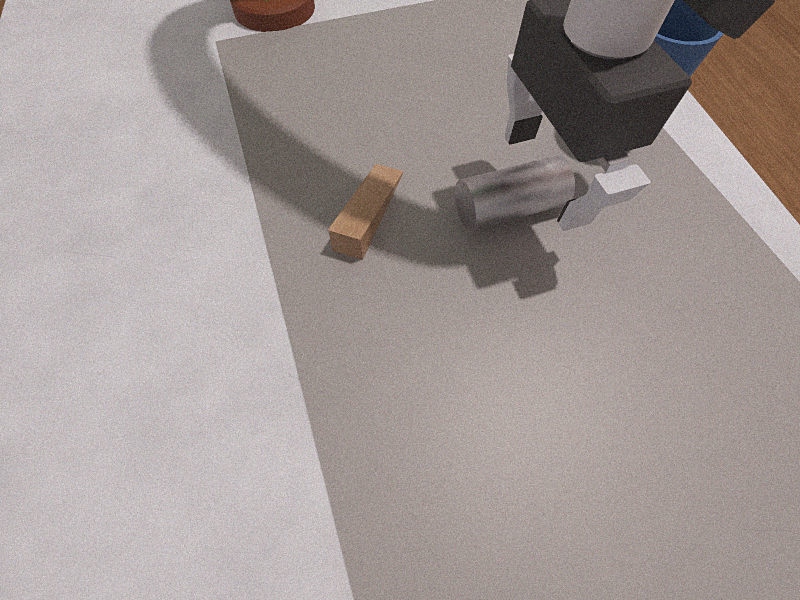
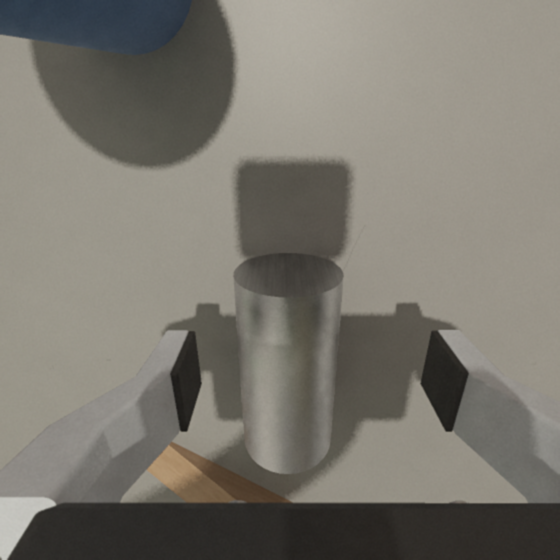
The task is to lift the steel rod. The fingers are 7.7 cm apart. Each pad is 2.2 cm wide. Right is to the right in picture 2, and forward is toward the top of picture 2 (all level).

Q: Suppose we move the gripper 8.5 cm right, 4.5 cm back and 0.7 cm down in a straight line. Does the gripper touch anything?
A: Yes
